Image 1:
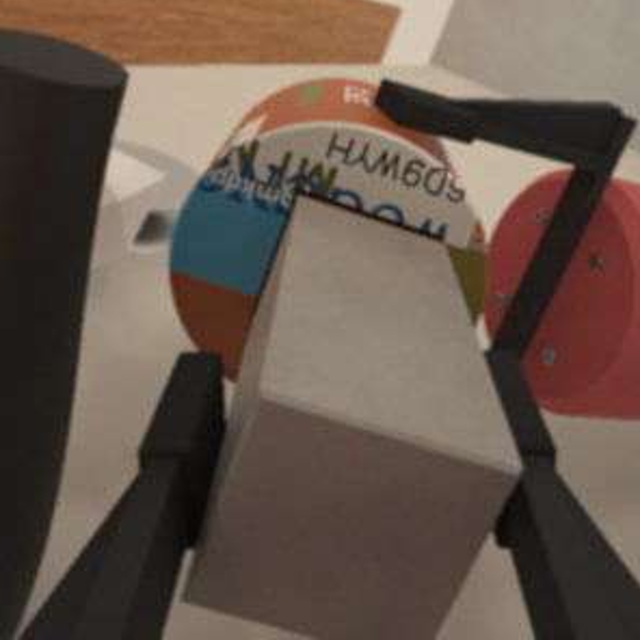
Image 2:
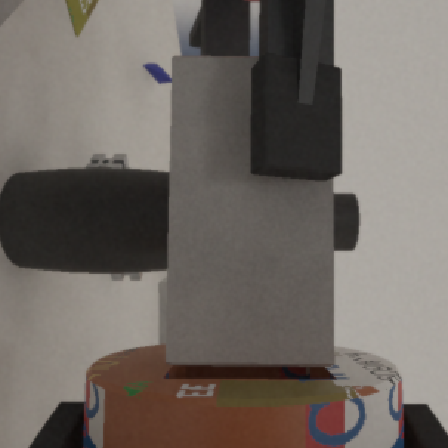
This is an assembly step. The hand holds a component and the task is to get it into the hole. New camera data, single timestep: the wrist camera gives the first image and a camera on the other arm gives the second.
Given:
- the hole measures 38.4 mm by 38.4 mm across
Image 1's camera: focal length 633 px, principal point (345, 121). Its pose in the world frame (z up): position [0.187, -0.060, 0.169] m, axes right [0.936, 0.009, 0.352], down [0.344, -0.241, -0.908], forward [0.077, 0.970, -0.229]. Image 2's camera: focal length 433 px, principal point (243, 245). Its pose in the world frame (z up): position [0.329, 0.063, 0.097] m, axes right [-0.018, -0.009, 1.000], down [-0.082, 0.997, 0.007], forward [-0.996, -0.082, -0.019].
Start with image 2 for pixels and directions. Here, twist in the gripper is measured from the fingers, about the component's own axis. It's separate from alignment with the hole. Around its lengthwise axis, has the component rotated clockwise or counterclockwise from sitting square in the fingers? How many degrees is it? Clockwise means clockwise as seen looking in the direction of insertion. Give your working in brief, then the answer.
Across its tip, its midline runs from (181, 351) to (317, 352)
Square in the fingers, that would run from (181, 355) to (309, 348)
So it's rolled about 20° clockwise
Answer: 20° clockwise
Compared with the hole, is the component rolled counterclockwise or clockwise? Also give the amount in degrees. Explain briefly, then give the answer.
Across its tip, its midline runs from (181, 351) to (317, 352)
Matched to the hole, that would run from (181, 351) to (317, 352)
So it's rolled about 0°
Answer: 0°
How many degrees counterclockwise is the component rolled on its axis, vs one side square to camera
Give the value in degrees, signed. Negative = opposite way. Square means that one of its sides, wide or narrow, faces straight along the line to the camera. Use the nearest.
+1
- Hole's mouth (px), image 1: (344, 279)
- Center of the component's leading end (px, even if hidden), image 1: (345, 284)
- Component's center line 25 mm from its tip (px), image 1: (345, 344)
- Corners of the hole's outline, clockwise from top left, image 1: (296, 186), (444, 236), (389, 365), (248, 320)
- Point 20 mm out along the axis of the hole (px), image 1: (343, 323)
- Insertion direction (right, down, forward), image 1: [0.01, -0.24, 0.97]
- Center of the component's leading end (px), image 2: (249, 351)
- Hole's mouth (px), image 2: (248, 362)
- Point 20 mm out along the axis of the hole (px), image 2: (249, 286)
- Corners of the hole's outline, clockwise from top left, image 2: (185, 350), (310, 351), (337, 379), (162, 378)
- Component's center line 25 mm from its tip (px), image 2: (249, 257)
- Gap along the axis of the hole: 2.8 mm
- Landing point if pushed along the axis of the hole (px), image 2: (249, 362)
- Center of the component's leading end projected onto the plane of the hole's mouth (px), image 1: (346, 279)
